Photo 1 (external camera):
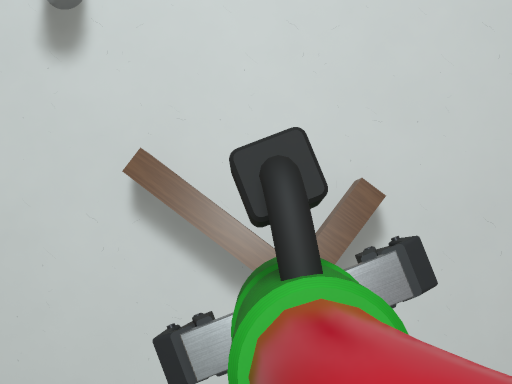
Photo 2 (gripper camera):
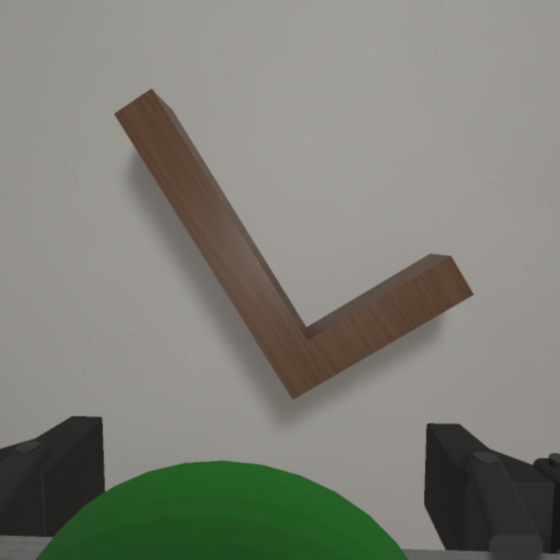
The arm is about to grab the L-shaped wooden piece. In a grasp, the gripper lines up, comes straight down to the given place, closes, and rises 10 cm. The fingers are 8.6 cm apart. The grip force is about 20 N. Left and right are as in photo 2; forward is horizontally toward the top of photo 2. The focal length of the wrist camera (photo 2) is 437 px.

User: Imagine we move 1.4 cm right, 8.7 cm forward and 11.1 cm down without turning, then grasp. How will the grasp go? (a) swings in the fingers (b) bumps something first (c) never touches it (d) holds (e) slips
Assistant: b

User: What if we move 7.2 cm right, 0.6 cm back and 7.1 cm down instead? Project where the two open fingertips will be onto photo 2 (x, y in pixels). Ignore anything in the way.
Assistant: (343, 391) and (550, 394)
